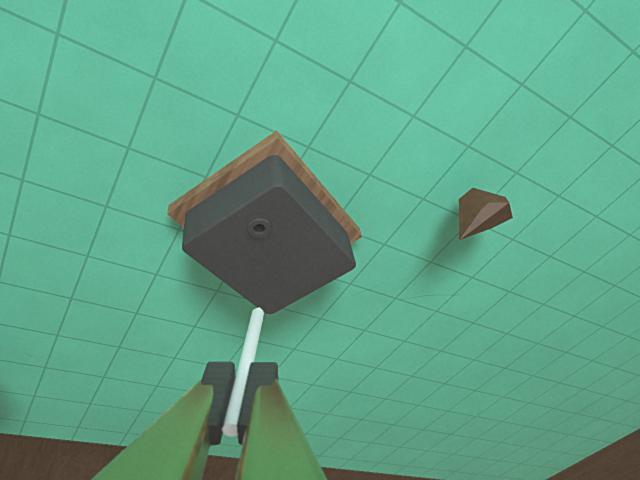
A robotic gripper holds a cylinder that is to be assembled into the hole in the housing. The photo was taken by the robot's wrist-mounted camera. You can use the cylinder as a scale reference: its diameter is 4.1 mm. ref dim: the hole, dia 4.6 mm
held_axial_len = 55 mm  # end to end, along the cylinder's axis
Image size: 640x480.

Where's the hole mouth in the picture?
[259, 229]
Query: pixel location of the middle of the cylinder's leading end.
[258, 309]
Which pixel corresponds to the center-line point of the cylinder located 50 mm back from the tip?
[234, 416]
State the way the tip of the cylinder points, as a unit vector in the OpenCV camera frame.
[0.00, -0.40, 0.92]
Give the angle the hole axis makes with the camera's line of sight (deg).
41°
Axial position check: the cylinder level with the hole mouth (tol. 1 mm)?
no
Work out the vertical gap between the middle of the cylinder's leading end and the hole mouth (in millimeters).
43 mm
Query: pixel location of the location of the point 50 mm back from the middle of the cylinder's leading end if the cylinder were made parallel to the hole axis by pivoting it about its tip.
[267, 453]
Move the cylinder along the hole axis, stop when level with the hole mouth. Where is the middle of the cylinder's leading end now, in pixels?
[254, 229]
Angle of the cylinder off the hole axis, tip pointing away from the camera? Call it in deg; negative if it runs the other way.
19
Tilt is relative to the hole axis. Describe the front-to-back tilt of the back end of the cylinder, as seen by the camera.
Leaning toward the camera
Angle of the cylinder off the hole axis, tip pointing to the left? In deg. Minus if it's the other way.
-9
